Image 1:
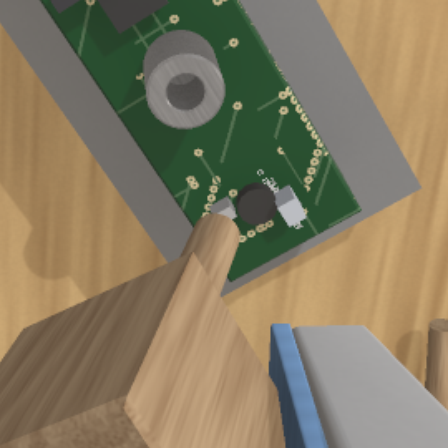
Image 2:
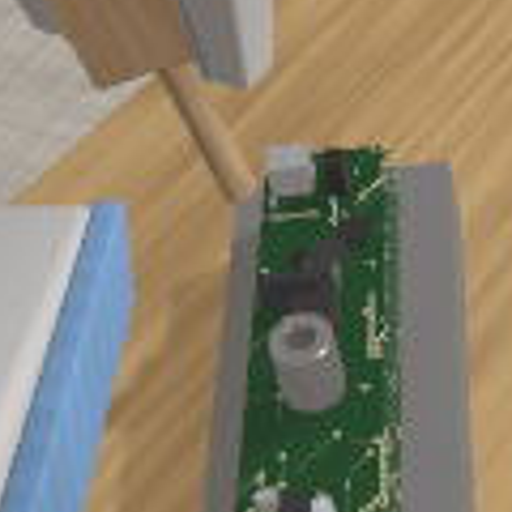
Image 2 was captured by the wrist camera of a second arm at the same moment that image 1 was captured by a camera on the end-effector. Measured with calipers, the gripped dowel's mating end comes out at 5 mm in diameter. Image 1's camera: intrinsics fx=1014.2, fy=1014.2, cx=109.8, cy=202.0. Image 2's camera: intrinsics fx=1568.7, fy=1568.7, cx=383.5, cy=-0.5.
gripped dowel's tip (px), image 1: (216, 235)
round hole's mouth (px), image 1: (185, 92)
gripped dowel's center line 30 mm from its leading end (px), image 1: (151, 390)
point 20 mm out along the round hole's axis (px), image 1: (197, 145)
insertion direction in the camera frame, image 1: [0.00, -0.41, 0.91]
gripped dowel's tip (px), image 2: (241, 192)
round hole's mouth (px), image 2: (300, 337)
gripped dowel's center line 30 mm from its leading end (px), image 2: (154, 27)
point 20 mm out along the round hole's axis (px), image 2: (274, 253)
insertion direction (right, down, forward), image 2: [0.16, 0.78, 0.60]
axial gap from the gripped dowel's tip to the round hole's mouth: 3.71 cm
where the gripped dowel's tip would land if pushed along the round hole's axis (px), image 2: (291, 353)
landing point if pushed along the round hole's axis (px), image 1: (190, 116)

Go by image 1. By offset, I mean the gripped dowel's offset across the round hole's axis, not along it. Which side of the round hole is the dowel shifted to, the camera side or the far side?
The far side, 3.6 mm.

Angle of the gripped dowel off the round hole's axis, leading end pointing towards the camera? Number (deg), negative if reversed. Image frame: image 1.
-5

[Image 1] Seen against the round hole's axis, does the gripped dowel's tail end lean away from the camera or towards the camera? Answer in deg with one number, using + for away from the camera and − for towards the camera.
-5

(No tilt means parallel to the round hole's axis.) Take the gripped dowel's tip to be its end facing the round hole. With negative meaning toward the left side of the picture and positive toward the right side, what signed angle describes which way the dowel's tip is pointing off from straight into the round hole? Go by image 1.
+15°

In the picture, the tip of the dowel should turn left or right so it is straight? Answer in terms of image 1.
left

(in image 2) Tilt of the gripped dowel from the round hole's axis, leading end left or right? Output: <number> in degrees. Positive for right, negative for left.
9

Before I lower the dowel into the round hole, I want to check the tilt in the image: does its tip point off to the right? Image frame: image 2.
Yes
